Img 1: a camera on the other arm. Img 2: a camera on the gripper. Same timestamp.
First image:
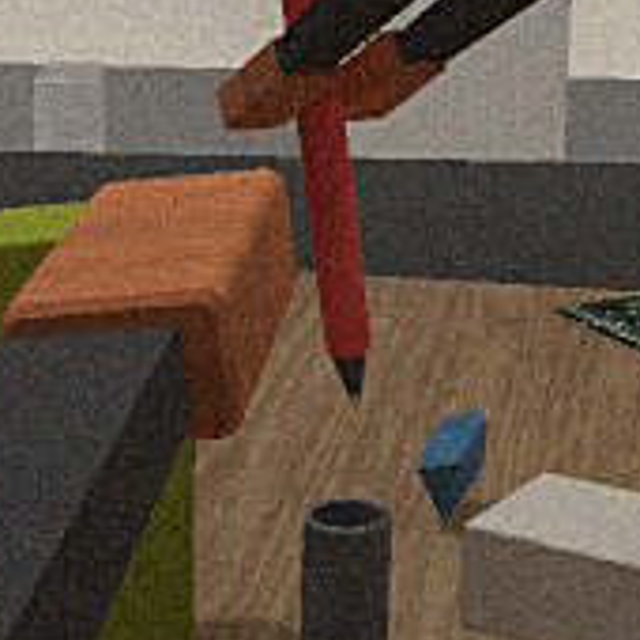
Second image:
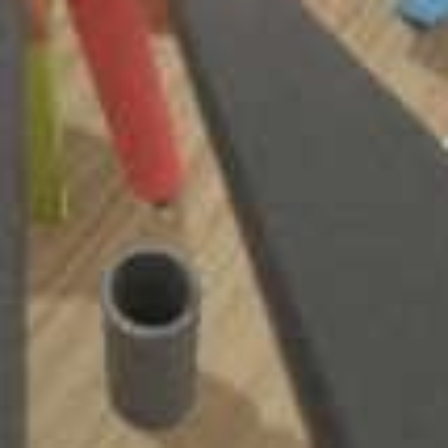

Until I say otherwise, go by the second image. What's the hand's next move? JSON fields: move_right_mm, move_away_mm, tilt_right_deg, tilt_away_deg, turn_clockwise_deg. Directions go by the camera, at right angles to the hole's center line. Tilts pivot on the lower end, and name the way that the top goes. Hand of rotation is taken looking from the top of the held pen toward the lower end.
{"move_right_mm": -1.9, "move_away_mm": -2.3, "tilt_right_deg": 9, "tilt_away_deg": 1, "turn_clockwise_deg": 0}
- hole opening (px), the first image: (347, 514)
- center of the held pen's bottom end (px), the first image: (356, 407)
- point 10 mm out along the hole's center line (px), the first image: (349, 455)
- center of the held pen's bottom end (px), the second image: (166, 213)
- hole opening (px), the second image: (151, 288)
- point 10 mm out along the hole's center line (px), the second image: (151, 255)
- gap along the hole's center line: 17 mm
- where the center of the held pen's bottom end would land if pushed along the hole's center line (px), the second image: (164, 273)
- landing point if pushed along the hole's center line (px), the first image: (353, 507)
